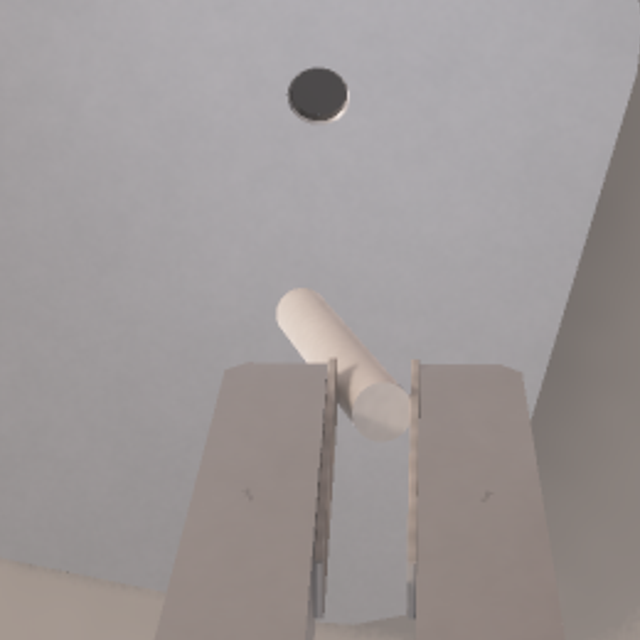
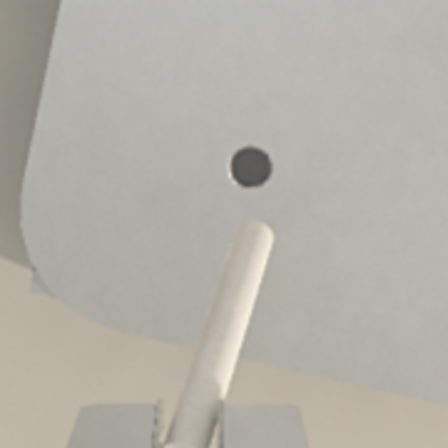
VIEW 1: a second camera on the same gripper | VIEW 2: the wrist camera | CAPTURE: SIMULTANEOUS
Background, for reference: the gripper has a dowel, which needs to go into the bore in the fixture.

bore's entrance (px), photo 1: [318, 96]
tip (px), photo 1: [302, 313]
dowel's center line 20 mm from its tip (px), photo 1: [343, 363]
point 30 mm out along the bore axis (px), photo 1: [304, 246]
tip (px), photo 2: [253, 236]
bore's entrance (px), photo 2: [250, 167]
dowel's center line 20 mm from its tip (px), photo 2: [216, 351]
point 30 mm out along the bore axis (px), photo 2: [253, 239]
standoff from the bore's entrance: 37 mm
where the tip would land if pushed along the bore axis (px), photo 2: [249, 148]
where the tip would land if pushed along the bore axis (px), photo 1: [320, 121]

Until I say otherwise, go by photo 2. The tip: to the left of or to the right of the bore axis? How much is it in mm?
0 mm

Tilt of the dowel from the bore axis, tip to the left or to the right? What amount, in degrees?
11° right

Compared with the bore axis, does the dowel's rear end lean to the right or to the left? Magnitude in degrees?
11° left

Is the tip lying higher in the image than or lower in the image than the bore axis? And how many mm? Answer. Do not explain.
2 mm higher

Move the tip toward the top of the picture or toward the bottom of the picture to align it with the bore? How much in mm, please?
2 mm down

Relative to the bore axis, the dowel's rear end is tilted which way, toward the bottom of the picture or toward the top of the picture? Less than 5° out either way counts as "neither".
down

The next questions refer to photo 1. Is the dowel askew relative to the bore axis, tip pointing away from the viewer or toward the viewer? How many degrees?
18° away

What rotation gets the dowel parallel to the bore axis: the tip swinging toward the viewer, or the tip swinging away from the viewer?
toward
